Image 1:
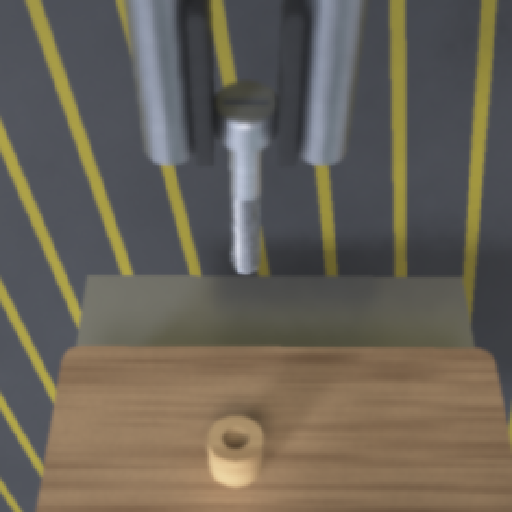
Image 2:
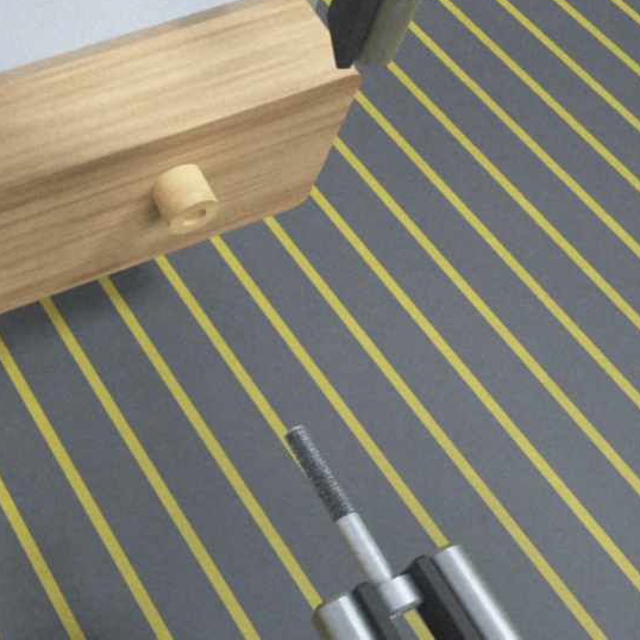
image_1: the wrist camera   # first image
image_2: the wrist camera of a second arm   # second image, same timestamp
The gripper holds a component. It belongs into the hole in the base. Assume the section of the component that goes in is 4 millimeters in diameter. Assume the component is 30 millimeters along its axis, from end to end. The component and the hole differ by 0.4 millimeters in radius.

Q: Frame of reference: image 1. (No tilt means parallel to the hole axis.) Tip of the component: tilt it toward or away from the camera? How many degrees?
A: Toward, 9°
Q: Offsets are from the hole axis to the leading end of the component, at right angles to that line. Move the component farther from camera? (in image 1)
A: No
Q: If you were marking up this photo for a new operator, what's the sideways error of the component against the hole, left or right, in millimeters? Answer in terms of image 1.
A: Right, 2.1 mm
